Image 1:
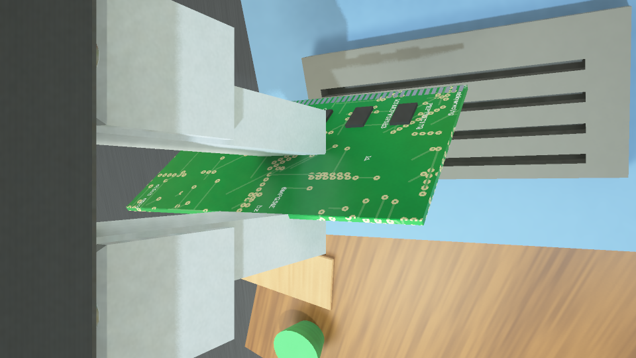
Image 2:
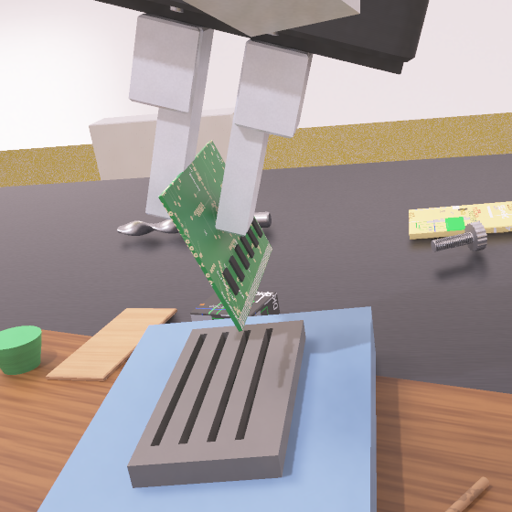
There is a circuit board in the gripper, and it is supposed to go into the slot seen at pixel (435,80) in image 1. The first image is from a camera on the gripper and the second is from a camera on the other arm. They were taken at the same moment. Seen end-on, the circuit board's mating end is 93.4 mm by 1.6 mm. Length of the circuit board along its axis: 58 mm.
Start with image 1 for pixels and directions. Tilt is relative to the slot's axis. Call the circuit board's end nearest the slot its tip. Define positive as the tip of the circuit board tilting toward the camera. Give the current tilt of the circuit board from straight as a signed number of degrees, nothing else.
7
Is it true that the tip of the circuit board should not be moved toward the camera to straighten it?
Yes
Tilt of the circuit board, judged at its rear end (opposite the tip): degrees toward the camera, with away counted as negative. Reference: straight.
-7°
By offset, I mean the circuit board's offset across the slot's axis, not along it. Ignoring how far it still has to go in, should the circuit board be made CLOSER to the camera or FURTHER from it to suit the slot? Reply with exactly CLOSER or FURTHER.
CLOSER
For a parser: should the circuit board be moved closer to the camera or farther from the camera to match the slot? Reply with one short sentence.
It should be moved closer to the camera.
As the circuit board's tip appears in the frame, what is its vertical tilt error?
Tip tilted up
